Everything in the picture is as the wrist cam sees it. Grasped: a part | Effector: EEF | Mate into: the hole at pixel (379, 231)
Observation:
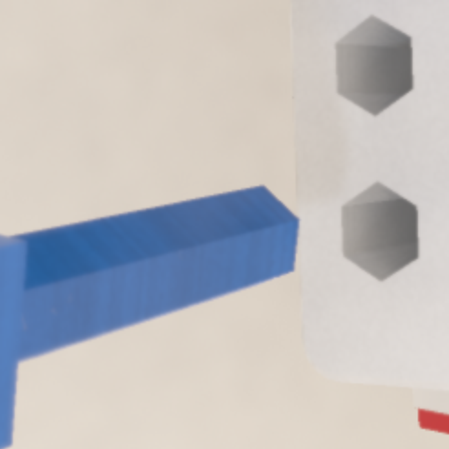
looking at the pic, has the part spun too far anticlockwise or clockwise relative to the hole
clockwise
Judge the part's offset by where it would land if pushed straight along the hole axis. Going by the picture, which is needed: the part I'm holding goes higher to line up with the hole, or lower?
lower
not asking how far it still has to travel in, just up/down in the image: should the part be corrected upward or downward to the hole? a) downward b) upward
a
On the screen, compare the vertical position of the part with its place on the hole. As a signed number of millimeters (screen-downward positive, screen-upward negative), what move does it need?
+2.1 mm
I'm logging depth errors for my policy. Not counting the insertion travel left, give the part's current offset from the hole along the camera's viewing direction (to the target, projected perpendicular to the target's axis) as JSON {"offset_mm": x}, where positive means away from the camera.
{"offset_mm": 8.8}
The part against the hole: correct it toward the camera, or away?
toward the camera
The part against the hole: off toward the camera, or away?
away
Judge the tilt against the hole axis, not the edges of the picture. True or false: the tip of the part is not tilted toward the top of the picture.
False
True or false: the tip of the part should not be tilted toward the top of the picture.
True
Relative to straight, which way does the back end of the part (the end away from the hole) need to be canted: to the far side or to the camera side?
Far side
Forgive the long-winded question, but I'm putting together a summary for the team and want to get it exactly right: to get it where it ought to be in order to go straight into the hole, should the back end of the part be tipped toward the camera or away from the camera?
Away
